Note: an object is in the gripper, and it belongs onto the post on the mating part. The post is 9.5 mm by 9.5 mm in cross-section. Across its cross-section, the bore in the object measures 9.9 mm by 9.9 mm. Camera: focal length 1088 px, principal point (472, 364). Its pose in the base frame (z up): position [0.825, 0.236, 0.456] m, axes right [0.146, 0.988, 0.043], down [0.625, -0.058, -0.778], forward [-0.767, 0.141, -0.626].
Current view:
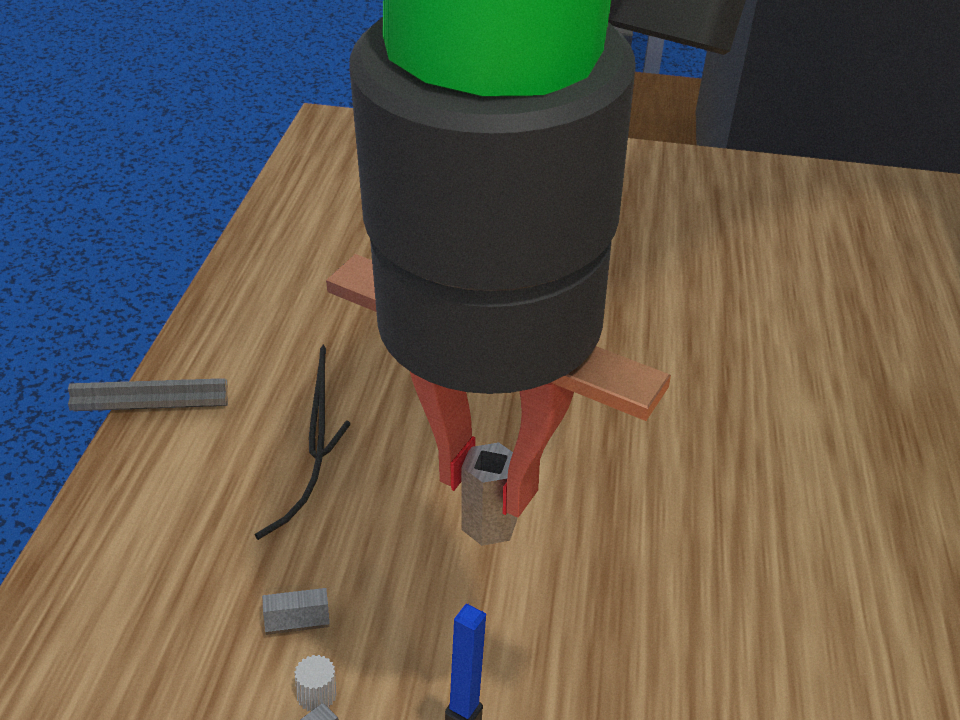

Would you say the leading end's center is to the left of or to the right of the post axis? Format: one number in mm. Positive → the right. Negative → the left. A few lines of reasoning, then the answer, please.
Leading end at (489, 525), post at (470, 613)
Gap along the axis ≈ 41.3 mm
Pushed straight on, it lands at (484, 598)
Its miss has a component of 12.4 px to the right
Scale that way ≈ 2.58 px/mm
Offset = 12.4 / 2.58 = 4.8 mm
Answer: 4.8
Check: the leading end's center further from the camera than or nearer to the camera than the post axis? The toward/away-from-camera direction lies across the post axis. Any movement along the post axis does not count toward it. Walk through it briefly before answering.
Leading end at (489, 525), post at (470, 613)
Gap along the axis ≈ 41.3 mm
Pushed straight on, it lands at (484, 598)
Its miss has a component of 16.8 px further from the camera
Scale that way ≈ 2.06 px/mm
Offset = 16.8 / 2.06 = 8.2 mm
Answer: Further
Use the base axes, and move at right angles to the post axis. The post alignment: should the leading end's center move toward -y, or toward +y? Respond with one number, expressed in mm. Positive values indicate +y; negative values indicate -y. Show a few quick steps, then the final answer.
Move to the right ≈ -4.8 mm, along [0.21, 0.98, 0.00]
Move further from the camera ≈ -8.2 mm, along [-0.98, 0.21, 0.00]
y: -4.8 × 0.98 + -8.2 × 0.21 = -6.4 mm
Answer: -6.4
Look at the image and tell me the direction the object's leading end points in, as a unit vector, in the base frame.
[0.01, 0.04, -1.00]
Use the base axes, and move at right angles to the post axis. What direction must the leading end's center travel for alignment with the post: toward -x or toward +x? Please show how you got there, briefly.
Move to the right ≈ -4.8 mm, along [0.21, 0.98, 0.00]
Move further from the camera ≈ -8.2 mm, along [-0.98, 0.21, 0.00]
x: -4.8 × 0.21 + -8.2 × -0.98 = 7.0 mm
Answer: +x
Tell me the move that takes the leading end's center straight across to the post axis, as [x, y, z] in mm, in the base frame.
[7.0, -6.4, 0.0]
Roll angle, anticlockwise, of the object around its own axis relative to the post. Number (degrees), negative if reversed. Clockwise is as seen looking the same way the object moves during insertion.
15
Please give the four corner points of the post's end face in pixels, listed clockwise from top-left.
(467, 602), (484, 611), (473, 625), (456, 616)
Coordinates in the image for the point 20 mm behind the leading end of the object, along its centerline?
(490, 486)
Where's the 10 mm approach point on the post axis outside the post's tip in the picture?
(471, 597)
